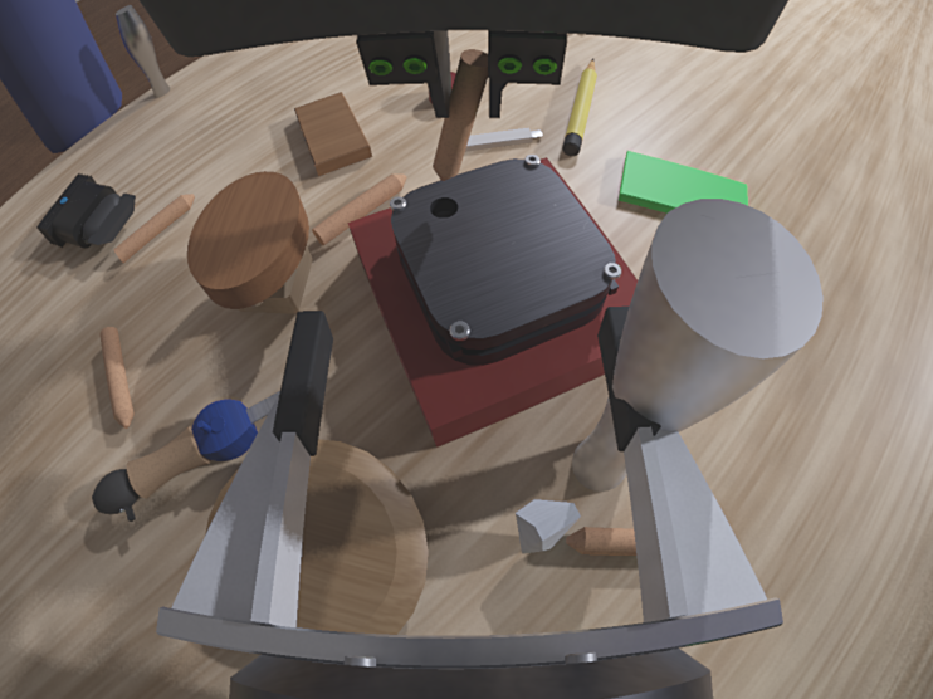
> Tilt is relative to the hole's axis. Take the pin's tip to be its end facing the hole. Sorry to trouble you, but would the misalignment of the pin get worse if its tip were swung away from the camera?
Yes
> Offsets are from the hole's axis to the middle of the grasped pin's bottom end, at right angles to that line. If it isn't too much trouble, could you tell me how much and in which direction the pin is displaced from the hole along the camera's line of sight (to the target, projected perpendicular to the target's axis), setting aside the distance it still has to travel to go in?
5.0 mm away from the camera
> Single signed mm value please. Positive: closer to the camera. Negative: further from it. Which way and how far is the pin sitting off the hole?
-5.0
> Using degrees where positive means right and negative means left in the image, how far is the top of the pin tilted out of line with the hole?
14°
